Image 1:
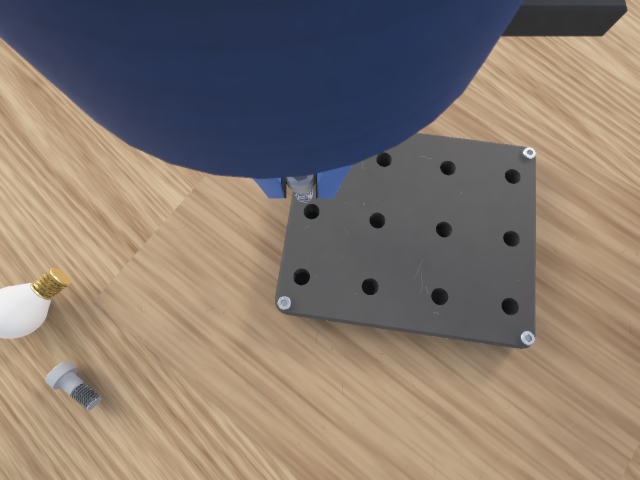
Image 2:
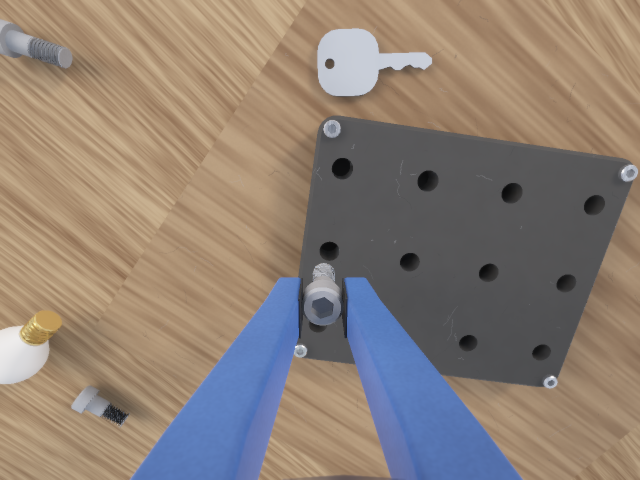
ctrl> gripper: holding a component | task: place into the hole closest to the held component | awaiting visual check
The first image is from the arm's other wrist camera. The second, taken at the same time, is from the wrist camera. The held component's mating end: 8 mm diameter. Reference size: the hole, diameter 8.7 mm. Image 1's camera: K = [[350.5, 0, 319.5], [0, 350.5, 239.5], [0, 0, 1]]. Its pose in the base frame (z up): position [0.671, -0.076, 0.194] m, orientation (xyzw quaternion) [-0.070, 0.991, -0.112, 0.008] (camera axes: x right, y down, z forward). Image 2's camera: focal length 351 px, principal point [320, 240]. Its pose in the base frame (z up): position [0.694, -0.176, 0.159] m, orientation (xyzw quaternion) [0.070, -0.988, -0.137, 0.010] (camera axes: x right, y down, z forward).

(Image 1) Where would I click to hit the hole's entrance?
[311, 211]

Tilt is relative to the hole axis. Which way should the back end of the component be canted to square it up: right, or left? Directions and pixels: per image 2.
It should be canted right.

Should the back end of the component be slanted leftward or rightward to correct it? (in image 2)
It should be slanted rightward.

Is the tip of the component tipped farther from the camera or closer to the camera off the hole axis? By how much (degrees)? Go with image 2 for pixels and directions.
1.3 degrees closer

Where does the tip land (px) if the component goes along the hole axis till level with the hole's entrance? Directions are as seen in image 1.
[306, 211]

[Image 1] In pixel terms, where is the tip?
[304, 195]

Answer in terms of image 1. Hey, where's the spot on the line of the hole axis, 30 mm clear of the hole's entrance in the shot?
[310, 191]

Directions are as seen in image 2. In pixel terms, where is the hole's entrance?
[329, 251]

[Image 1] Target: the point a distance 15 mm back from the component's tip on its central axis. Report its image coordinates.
[302, 183]

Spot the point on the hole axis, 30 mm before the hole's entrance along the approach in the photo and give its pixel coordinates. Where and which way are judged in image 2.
[331, 277]

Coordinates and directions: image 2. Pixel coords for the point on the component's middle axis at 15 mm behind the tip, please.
[323, 290]

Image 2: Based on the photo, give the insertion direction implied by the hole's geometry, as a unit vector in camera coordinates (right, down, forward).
[0.00, -0.27, 0.96]

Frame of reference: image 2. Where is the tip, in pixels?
[323, 272]

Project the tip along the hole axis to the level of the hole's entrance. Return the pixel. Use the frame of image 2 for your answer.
[323, 251]

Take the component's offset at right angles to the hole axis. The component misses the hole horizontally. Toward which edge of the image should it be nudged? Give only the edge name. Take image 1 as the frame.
right
